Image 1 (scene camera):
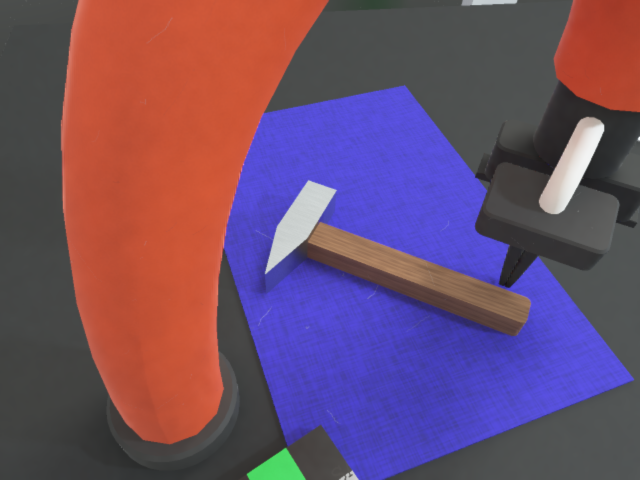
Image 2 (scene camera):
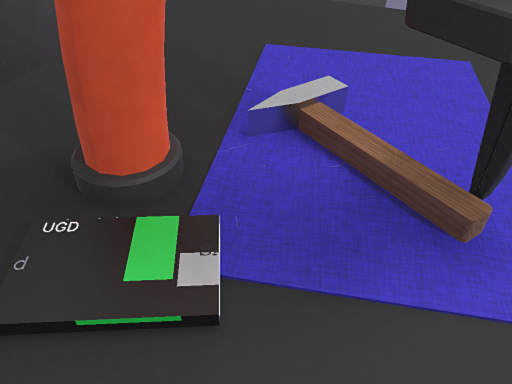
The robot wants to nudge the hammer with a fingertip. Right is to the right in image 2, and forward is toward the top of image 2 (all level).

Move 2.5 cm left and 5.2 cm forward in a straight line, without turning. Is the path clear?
Yes.
